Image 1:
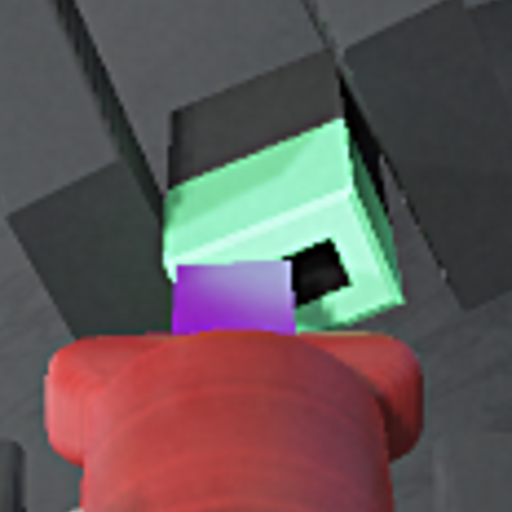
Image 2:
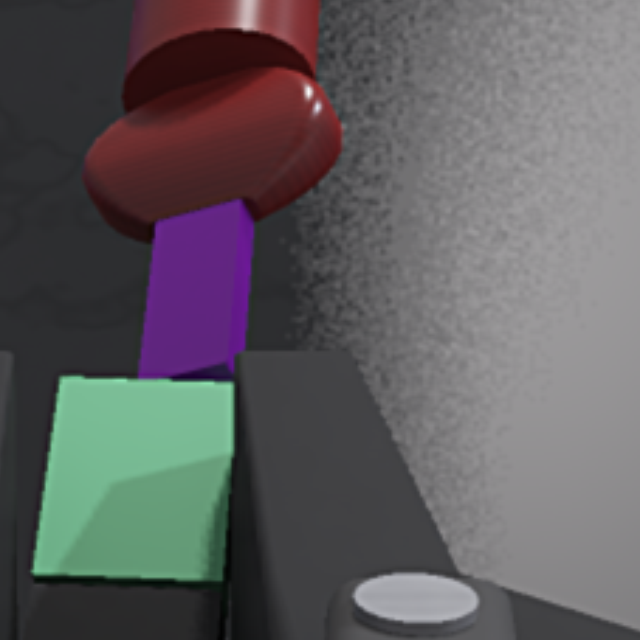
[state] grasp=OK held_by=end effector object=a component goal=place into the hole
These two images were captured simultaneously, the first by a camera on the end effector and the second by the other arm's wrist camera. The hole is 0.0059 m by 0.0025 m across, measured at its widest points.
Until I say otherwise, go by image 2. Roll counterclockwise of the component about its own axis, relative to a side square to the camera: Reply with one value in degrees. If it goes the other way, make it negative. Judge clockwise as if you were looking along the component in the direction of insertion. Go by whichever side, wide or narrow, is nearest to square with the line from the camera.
-28
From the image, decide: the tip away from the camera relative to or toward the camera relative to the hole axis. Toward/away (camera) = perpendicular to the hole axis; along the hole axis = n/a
toward
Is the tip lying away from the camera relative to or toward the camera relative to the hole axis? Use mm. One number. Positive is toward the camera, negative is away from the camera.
1.6
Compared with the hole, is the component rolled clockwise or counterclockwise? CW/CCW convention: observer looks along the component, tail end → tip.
clockwise
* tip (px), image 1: (232, 281)
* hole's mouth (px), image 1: (284, 284)
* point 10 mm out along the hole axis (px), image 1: (287, 345)
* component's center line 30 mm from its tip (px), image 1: (236, 487)
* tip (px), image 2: (189, 384)
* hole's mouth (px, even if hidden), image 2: (151, 413)
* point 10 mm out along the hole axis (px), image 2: (166, 284)
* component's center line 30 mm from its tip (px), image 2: (223, 32)
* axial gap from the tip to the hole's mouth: 1.0 mm
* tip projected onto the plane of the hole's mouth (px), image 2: (188, 398)
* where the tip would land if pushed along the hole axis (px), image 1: (232, 275)
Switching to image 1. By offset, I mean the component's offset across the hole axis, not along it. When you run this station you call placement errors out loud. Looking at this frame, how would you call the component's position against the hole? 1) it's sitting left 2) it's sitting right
1
